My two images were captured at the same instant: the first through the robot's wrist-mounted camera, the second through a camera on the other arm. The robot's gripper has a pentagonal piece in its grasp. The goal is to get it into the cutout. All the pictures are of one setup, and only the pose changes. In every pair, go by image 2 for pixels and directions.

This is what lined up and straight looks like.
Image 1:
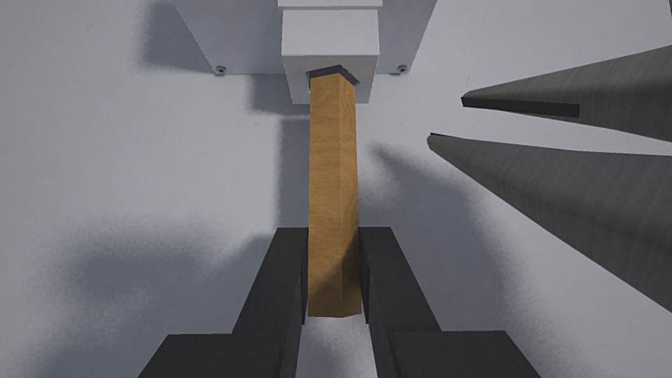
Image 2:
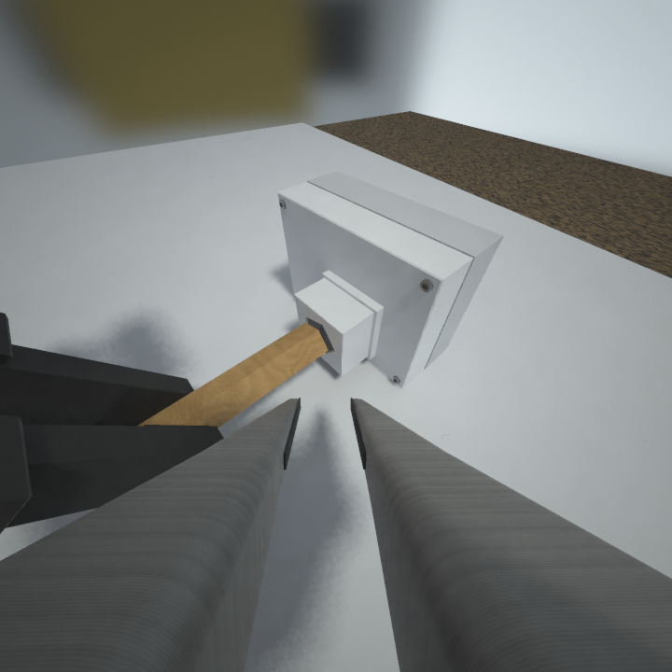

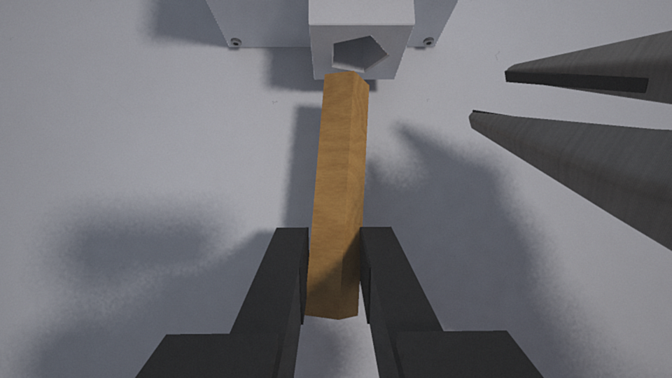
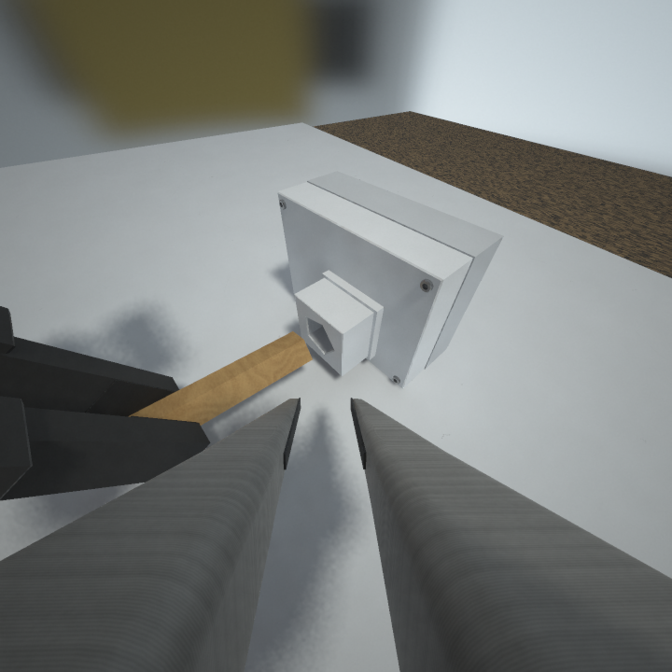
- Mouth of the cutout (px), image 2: [318, 336]
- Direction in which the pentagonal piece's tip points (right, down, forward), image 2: [0.79, -0.45, 0.41]
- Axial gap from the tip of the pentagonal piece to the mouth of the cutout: 9 mm

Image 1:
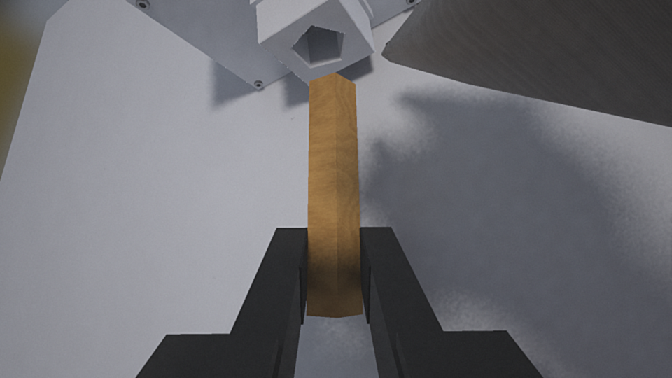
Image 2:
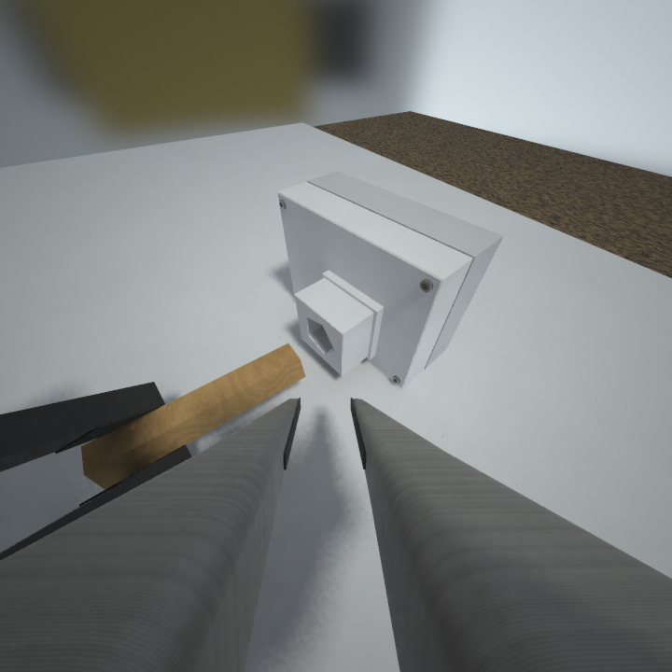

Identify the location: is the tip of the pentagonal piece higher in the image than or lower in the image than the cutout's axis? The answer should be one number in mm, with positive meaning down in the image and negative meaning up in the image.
4
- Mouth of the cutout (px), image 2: [318, 336]
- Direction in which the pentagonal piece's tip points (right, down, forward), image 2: [0.82, -0.43, 0.37]
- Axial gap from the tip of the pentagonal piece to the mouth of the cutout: 17 mm
